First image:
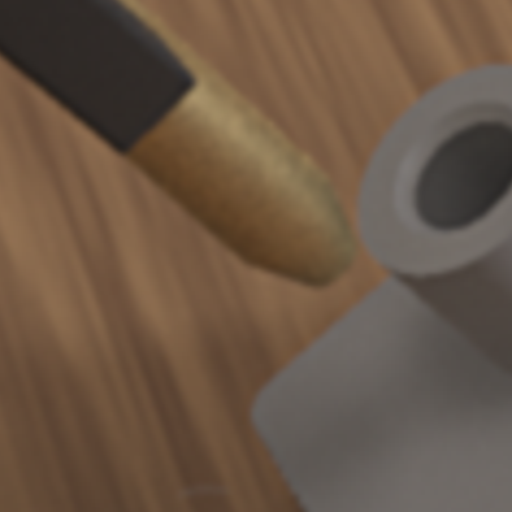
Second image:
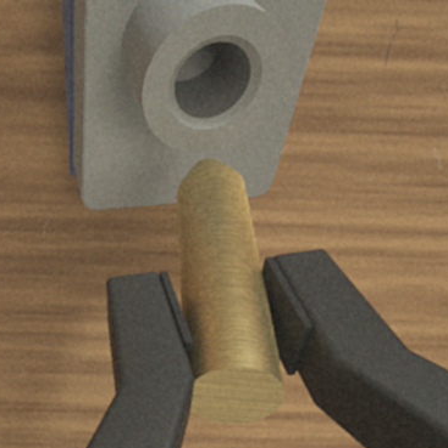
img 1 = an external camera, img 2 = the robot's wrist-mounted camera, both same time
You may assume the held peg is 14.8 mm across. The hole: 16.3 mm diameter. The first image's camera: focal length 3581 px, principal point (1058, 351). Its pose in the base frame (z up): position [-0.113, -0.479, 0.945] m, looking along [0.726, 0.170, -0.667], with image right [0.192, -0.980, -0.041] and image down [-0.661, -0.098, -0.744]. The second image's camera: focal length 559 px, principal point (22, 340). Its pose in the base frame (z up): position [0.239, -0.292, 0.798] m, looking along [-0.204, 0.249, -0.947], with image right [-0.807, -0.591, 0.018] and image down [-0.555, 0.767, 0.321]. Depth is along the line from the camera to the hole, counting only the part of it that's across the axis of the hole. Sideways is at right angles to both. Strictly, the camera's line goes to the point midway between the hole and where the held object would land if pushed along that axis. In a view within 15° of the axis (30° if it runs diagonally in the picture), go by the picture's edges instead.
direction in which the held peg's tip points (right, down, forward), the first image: [0.55, 0.59, 0.60]
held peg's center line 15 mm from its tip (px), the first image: (250, 188)
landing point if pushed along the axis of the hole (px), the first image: (347, 275)
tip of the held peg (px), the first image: (333, 262)
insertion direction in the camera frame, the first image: [0.44, 0.50, 0.75]
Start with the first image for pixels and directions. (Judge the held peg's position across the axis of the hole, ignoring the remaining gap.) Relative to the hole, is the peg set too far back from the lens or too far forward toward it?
Too far back from the lens, 2 mm.
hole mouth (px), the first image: (460, 167)
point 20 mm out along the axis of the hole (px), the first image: (367, 79)
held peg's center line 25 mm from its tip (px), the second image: (215, 237)
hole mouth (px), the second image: (214, 85)
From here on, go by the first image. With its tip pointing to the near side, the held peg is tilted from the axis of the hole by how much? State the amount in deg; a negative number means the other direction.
12
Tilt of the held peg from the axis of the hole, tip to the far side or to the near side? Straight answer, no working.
near side
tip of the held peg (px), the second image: (207, 173)
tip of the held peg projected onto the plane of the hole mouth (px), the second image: (204, 166)
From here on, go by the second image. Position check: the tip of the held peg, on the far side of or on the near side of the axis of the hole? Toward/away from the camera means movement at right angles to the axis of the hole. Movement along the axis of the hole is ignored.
far side
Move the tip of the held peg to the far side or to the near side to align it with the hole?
near side
